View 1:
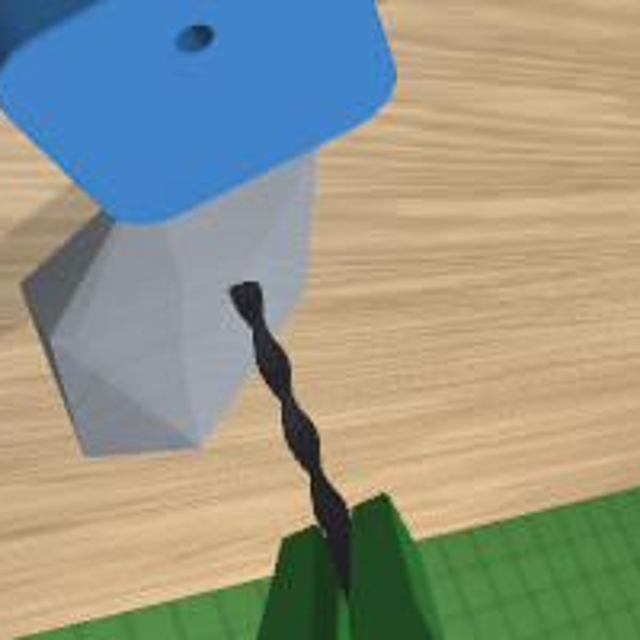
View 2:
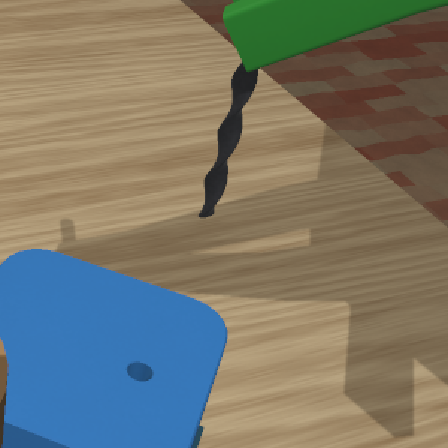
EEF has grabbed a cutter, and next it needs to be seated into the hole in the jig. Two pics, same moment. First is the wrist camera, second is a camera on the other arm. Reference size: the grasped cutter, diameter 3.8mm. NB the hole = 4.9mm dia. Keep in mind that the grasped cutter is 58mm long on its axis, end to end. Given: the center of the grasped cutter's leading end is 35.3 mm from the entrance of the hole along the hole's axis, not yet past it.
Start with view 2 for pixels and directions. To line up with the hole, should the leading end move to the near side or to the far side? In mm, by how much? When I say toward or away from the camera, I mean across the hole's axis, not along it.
near side, 4.7 mm
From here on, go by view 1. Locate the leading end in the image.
(243, 286)
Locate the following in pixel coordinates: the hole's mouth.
(194, 40)
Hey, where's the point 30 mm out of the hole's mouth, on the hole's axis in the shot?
(275, 240)
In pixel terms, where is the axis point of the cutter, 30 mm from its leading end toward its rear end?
(333, 518)
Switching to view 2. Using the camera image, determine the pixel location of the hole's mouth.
(140, 370)
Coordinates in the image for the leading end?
(206, 213)
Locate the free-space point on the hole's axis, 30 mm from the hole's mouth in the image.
(171, 248)
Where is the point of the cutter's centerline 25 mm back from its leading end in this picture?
(243, 82)
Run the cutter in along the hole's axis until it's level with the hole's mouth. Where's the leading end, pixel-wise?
(165, 360)
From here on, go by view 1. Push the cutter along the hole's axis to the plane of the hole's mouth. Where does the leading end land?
(148, 42)
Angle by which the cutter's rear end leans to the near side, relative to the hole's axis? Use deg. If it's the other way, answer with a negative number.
0.4
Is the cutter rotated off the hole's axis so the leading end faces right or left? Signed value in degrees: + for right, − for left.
0.1
